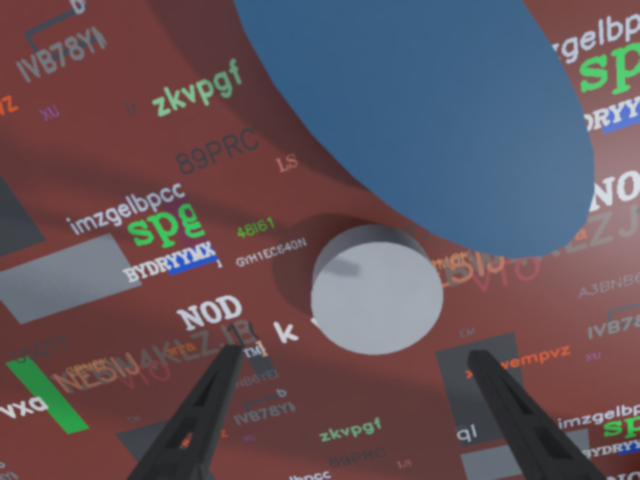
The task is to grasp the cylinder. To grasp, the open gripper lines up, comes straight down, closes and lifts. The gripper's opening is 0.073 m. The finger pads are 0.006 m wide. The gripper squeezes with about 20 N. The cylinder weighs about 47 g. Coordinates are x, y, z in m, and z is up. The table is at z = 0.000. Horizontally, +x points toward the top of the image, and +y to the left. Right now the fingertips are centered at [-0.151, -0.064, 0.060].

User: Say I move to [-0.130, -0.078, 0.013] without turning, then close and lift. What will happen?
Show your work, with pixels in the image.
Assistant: Open fingertips: [296, 238] and [469, 241]
Their height above the table: 0.013 m
Way in: clear.
The fingers overlap it by 0.007 m from their tips.
They only catch its edge, so the first finger pushes it aside.
Answer: A finger catches its edge, and pushes it aside.
